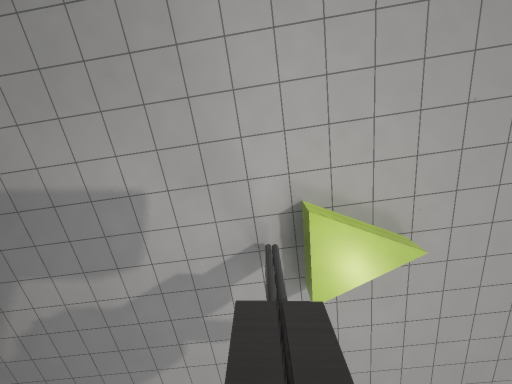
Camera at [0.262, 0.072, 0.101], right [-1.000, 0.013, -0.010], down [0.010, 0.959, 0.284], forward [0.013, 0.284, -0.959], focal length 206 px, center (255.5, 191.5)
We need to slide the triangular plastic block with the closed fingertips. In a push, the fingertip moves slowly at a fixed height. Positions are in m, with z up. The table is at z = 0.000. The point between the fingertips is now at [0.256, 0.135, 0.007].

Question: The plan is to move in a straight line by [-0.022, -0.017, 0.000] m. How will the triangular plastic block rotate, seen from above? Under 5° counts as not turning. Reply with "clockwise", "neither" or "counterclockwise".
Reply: clockwise
